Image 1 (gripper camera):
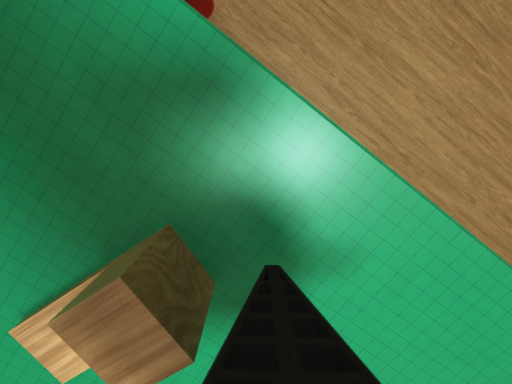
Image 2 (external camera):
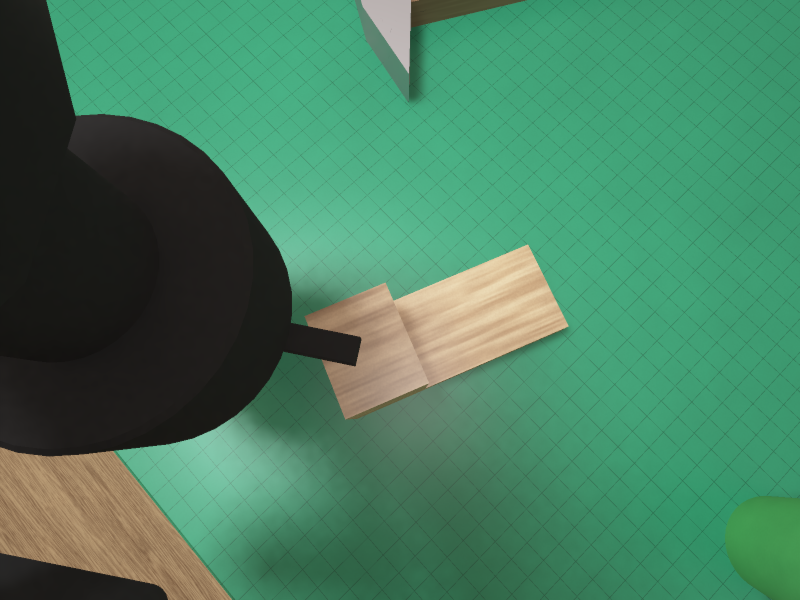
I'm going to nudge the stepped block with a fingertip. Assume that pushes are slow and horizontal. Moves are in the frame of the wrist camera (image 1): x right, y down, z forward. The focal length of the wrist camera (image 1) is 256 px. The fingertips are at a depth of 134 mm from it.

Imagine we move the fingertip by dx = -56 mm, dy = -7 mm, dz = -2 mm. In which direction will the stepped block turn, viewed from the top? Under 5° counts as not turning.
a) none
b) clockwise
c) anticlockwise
c

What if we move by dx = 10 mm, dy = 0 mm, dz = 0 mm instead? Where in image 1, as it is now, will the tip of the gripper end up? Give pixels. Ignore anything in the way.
[291, 275]
